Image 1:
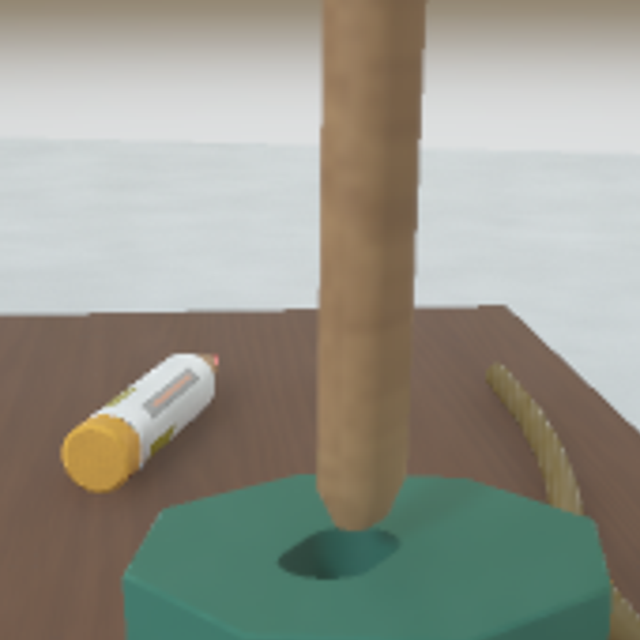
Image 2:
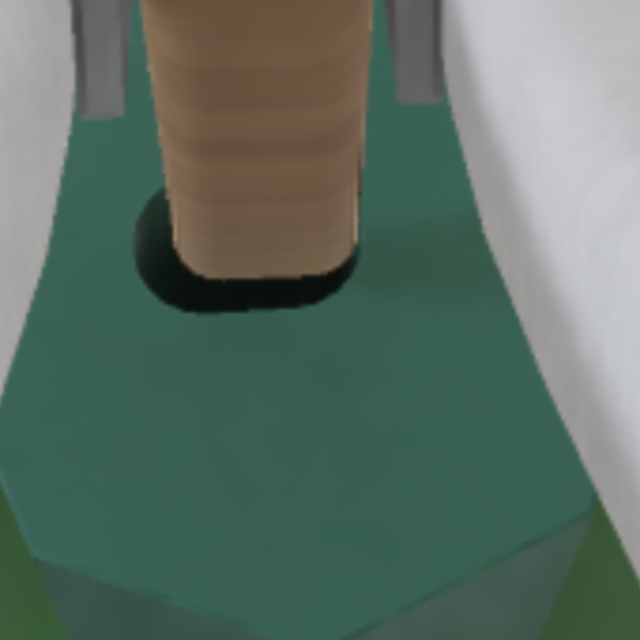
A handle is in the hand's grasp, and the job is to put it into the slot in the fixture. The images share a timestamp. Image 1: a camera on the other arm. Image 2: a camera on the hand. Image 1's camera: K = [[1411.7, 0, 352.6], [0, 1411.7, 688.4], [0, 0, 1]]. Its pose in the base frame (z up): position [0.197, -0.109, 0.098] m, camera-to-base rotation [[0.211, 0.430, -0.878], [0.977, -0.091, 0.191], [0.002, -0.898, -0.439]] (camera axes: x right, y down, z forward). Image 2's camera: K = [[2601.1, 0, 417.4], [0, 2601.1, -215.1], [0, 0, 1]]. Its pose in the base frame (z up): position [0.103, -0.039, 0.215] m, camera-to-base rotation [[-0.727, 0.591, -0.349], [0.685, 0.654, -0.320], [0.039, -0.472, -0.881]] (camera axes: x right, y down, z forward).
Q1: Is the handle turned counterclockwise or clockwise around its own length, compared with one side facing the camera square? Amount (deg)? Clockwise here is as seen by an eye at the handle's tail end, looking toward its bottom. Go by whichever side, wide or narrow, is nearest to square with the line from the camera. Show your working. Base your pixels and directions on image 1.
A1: Across its bottom, its midline runs from [344, 515] to [378, 522]
Square to the camera, that would run from [342, 518] to [380, 519]
So it's rolled about 27° clockwise
Answer: Clockwise, 27°

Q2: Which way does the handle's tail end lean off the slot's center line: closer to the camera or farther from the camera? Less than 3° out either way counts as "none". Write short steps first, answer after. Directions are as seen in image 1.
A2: If it were straight, the handle would be seen about 71° from end-on
It's seen about 70° from end-on
Its tail end leans 71 - 70 = 1° closer to the camera, so its bottom points farther from the camera
Answer: none

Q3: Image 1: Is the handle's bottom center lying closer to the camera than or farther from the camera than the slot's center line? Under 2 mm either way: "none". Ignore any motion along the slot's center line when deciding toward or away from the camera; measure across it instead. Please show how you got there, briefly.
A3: Image 1: bottom at [361, 518], slot at [340, 551]
Image 2: bottom at [266, 248], slot at [248, 240]
Let g be the gap along the axis, d the offset away from image 1's camera, and s the offset to the right in image 1
s ≈ 2.1 mm
In image 1 it looks 3.2 mm out along the axis: 0.94 g + 0.35 d = 3.2
In image 2 it looks 1.2 mm across the axis (right is positive): 0.9 d + 0.44 s = 1.2
Solving: g = 3.3 mm, d = 0.3 mm
Answer: none

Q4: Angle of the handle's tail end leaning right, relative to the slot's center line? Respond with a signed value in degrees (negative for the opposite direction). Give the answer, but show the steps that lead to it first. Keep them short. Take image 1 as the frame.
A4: Bottom at [361, 518]
30 mm back along its center line: [370, 197]
If it were straight, that would be at [363, 196]
The difference has a component of 7.0 px right
At about 11.31 px/mm, that's 7.0 / 11.31 = 0.6 mm
Its tail end leans asin(0.6 / 30) = 1° that way, so its bottom points left
Answer: 1
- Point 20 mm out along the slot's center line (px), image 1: [339, 348]
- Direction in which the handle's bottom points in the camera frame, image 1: [-0.02, 0.89, 0.45]
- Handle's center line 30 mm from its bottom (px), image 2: [260, 87]
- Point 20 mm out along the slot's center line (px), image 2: [242, 133]
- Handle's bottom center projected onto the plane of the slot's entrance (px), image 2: [267, 264]
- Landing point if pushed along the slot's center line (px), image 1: [361, 550]

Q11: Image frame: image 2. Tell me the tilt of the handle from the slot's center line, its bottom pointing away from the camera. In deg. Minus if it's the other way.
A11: 1

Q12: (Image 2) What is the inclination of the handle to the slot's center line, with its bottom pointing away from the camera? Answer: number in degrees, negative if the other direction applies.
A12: 1

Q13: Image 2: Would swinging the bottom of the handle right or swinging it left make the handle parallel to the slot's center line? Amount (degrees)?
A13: 0°
